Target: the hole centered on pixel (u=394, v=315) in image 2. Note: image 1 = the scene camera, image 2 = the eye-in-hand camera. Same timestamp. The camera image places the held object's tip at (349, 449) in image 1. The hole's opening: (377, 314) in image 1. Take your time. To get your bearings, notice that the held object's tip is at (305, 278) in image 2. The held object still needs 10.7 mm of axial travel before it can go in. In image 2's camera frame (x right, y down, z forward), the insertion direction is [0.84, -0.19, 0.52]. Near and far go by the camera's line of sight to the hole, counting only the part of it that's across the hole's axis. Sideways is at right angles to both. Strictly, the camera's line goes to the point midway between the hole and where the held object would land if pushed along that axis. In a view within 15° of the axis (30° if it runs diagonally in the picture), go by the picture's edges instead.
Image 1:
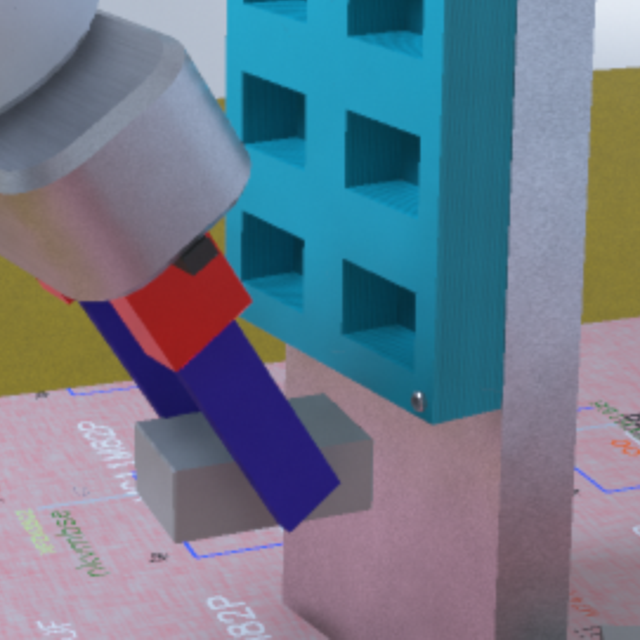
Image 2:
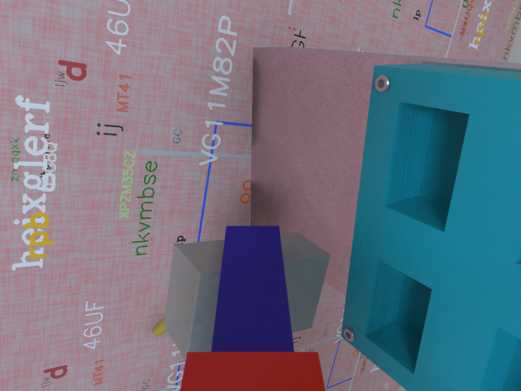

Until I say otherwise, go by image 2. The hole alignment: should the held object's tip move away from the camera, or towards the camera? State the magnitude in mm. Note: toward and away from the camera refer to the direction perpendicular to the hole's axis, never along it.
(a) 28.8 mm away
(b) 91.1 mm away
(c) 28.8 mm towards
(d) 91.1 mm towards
c
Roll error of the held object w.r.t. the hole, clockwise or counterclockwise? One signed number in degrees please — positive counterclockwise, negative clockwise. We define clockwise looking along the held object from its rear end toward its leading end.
-1
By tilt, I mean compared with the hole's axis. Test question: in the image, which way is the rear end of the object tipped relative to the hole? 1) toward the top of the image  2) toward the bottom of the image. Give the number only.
1
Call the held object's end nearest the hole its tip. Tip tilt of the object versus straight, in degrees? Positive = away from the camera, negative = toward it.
+7°
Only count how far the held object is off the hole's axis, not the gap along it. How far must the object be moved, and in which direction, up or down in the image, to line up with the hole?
27.1 mm down
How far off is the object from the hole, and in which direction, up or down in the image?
27.1 mm up
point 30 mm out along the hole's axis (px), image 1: (291, 332)
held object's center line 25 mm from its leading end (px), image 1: (270, 462)
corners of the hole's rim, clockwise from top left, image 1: (343, 258), (416, 293), (414, 373), (341, 335)
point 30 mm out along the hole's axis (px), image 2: (337, 345)
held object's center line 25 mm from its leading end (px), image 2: (259, 287)
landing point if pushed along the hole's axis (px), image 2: (323, 272)
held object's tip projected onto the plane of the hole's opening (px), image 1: (379, 442)
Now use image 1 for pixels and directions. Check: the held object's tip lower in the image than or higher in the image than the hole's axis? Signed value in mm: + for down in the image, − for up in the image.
36.8
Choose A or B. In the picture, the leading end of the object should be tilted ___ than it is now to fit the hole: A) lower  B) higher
B
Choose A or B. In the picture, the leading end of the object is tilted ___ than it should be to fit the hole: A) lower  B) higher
A
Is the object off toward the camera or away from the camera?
away from the camera
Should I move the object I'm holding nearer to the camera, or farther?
I should move it nearer.
